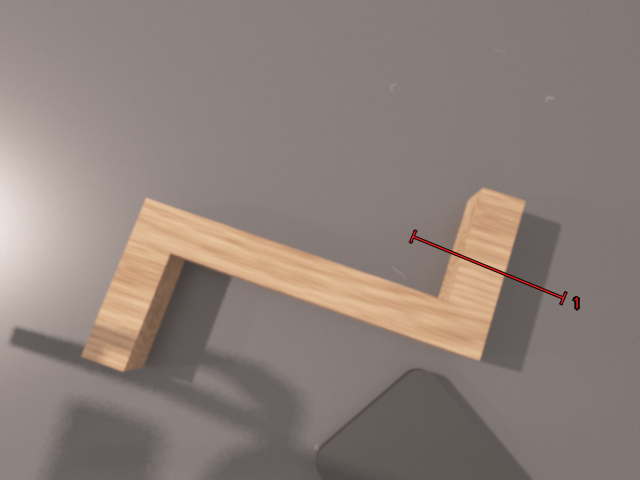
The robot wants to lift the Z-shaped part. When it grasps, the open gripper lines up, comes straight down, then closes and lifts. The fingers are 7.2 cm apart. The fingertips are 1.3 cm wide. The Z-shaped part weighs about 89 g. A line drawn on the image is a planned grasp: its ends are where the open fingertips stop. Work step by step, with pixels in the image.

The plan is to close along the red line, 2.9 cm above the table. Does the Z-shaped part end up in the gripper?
Open fingertips: (413, 236) and (563, 298)
Way in: clear.
Between the pads: nothing. They close 0.4 cm short of it.
Answer: No
